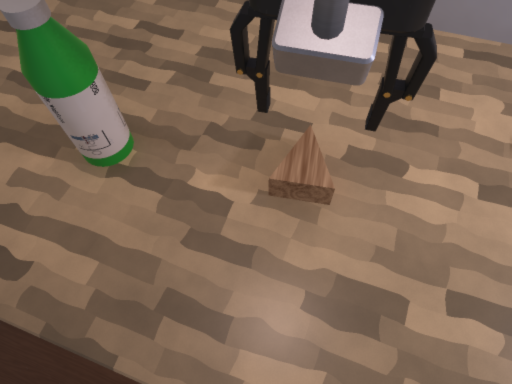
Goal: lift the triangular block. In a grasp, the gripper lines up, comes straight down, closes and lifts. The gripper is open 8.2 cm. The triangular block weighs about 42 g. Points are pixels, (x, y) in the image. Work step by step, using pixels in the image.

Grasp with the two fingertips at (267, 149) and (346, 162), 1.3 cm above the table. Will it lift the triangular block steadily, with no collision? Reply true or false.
Way in: clear.
The fingers overlap it by 1.9 cm from their tips.
Width at the pads: 2.6 cm
Once gripped, the pads press on it about 25° from head-on.
Weight: about 42 g
Center of mass: (303, 171), 2.2 cm horizontally from the middle of where it's gripped
The pads can hold that.
Answer: true
